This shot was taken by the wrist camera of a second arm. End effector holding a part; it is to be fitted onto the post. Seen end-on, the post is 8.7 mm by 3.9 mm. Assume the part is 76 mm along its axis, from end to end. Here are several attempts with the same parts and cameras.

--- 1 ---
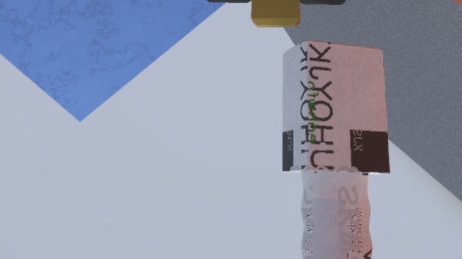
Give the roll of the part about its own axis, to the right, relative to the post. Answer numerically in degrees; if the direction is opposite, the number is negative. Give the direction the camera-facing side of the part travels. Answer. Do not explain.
+26
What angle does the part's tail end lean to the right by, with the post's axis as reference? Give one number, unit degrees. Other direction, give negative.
0
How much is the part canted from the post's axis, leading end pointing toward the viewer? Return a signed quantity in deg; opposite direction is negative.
-4
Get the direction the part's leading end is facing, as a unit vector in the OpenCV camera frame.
[0.02, -0.94, 0.33]
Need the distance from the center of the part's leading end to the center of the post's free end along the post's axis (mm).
3.7 mm

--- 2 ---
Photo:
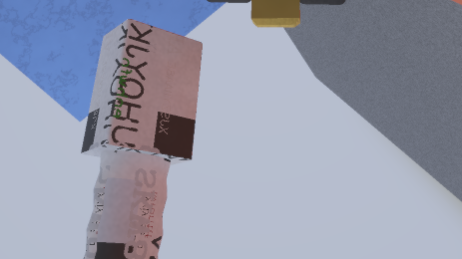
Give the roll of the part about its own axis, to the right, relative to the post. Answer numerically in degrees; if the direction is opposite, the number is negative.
+44
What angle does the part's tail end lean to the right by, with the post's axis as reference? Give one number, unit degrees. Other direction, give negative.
-3
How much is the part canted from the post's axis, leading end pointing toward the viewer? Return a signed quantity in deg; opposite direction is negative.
-11
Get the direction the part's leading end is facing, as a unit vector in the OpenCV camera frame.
[0.04, -0.89, 0.46]
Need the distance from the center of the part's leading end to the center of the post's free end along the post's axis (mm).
1.9 mm

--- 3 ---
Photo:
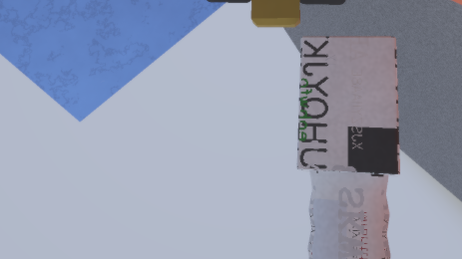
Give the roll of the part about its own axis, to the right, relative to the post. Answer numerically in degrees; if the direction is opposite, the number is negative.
-6
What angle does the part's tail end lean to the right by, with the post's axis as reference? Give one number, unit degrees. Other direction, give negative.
-2
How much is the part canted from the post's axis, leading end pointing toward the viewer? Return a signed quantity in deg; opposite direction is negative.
-4
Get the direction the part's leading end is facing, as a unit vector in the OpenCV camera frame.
[0.06, -0.94, 0.33]
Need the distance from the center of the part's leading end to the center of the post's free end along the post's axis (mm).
3.6 mm

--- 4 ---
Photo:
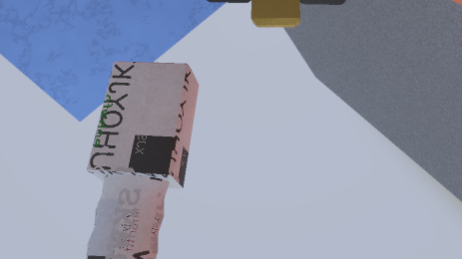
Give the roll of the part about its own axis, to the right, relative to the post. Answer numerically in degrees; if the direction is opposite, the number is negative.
-2
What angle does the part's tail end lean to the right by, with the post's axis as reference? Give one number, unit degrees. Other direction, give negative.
-6
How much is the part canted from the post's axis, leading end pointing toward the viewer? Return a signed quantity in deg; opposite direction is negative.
-15
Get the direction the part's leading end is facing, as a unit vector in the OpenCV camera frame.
[0.09, -0.85, 0.52]
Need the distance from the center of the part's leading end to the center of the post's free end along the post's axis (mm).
6.4 mm
